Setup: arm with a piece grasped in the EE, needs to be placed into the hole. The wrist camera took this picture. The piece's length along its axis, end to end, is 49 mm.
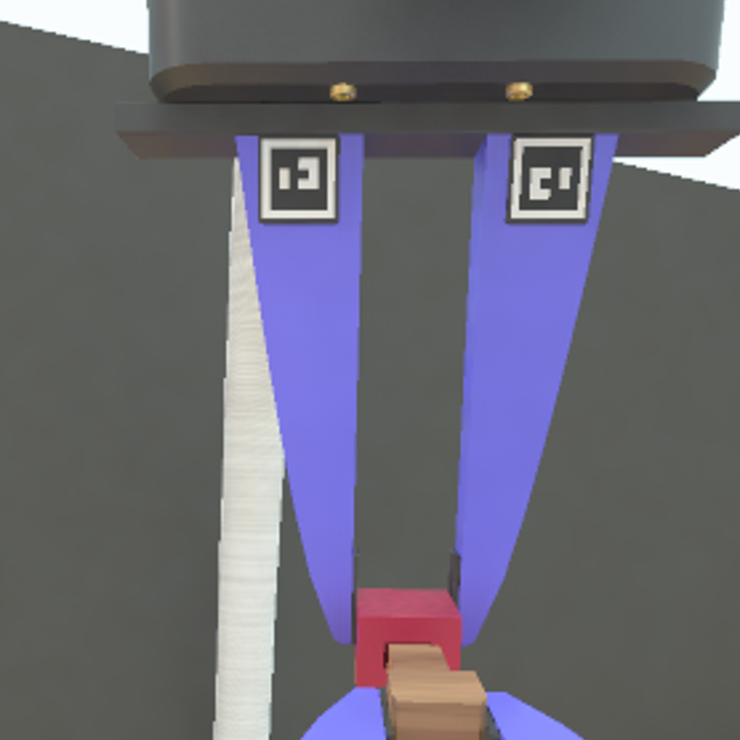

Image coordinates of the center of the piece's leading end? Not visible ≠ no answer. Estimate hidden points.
(413, 656)
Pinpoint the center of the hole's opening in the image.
(408, 656)
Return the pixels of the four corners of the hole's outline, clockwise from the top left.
(384, 642), (434, 643), (433, 669), (383, 668)
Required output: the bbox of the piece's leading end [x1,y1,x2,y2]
[390, 646, 435, 667]
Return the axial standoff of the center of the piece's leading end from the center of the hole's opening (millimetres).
6
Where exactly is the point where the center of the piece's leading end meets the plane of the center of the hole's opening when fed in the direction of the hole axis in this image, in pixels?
(410, 648)
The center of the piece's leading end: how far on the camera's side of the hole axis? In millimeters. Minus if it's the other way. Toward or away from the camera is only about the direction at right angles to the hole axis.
2
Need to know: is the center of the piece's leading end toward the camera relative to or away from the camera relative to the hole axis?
Toward
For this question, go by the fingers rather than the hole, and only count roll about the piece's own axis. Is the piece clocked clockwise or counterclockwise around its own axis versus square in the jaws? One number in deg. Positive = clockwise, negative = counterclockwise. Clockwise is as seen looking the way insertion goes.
0
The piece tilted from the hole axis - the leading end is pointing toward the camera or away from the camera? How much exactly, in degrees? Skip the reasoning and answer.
1° away
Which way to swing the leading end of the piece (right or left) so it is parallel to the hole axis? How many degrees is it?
0°
